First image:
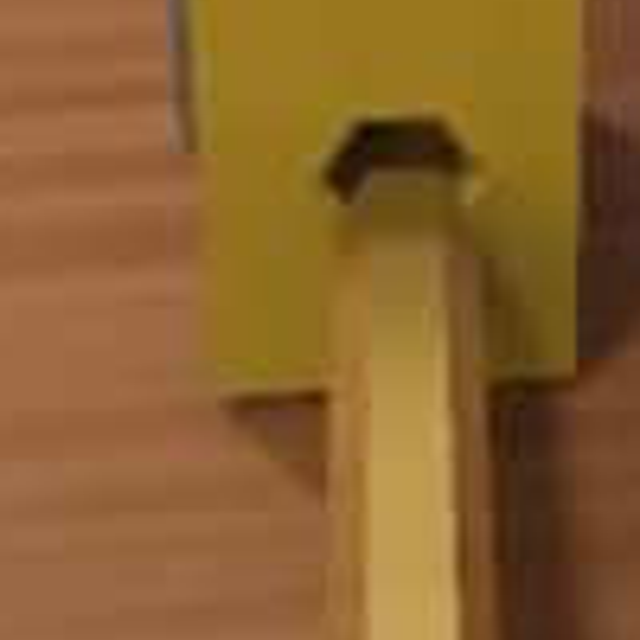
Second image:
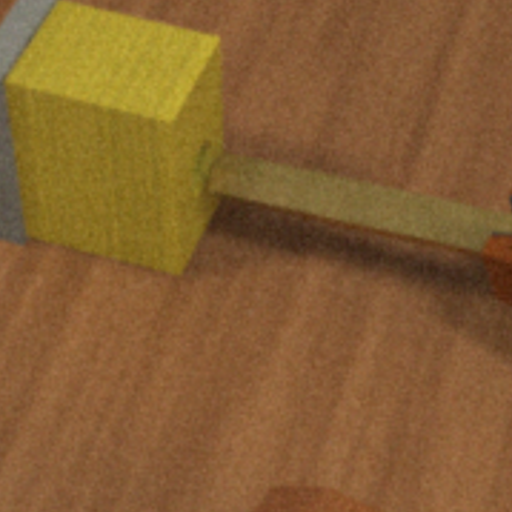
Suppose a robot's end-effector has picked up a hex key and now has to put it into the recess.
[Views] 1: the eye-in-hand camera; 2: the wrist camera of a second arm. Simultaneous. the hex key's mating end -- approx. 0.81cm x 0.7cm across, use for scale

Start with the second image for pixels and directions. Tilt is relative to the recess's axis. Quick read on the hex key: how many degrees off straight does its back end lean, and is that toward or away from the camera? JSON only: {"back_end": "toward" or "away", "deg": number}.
{"back_end": "toward", "deg": 7}
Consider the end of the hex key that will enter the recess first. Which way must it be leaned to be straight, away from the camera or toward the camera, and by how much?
Toward the camera, 7°
